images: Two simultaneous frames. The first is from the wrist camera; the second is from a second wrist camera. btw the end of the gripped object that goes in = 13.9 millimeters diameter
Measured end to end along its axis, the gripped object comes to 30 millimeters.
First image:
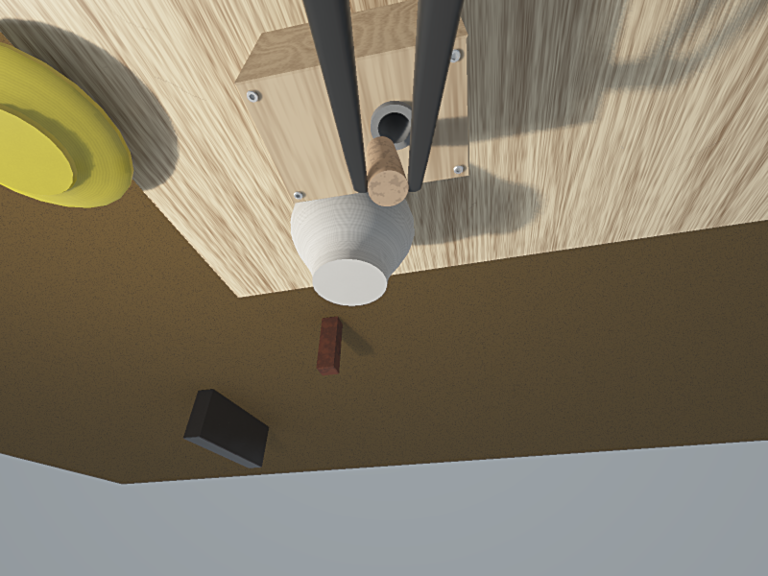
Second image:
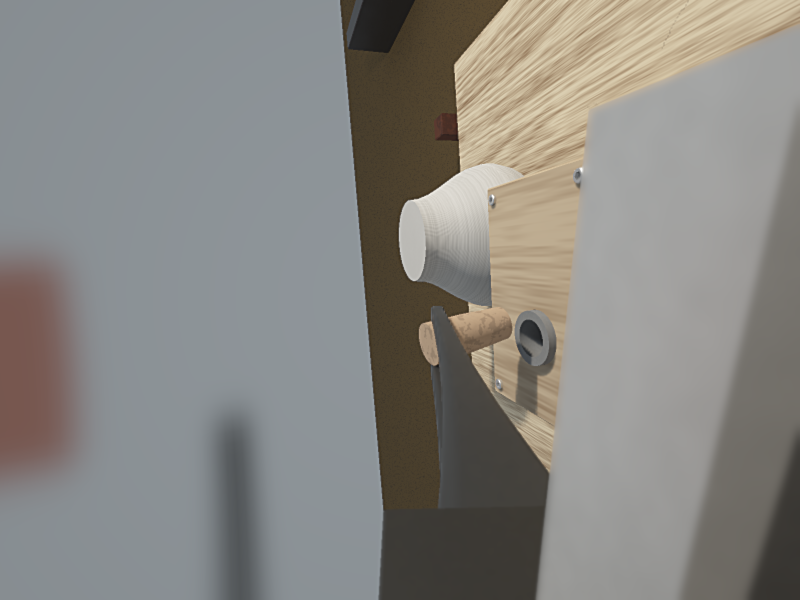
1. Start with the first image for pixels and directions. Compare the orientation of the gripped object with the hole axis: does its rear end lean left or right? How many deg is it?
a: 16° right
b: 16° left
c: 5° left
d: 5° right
d
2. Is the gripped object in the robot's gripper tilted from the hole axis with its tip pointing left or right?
left
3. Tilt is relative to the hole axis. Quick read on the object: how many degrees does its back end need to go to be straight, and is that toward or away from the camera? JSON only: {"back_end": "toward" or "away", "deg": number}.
{"back_end": "away", "deg": 6}
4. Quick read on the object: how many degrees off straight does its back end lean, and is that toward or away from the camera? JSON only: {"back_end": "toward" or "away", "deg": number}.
{"back_end": "toward", "deg": 6}
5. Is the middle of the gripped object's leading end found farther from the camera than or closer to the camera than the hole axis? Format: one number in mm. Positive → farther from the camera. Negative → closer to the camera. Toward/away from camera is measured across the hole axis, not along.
4.1
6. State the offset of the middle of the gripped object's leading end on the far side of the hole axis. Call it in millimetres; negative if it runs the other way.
4.1
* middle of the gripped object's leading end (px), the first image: (380, 150)
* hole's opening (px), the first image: (394, 128)
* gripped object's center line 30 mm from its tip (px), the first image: (388, 188)
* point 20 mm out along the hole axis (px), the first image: (395, 154)
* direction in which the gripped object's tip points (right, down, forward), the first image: [-0.11, -0.71, 0.69]
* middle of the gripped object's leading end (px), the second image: (501, 323)
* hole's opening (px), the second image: (530, 338)
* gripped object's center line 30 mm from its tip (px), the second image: (429, 343)
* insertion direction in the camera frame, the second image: [0.95, -0.10, 0.31]
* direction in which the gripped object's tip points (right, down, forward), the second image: [0.90, -0.21, 0.37]
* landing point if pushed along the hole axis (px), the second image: (525, 319)
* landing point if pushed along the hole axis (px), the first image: (380, 137)
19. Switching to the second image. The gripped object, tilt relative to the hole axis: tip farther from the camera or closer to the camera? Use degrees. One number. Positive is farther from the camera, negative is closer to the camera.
3
